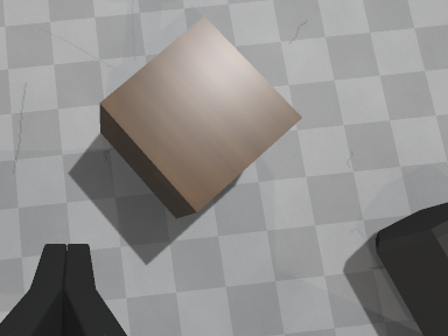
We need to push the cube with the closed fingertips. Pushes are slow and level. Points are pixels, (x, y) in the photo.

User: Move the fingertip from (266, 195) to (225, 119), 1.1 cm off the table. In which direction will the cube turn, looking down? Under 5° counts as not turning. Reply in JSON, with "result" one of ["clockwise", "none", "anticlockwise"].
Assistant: {"result": "anticlockwise"}
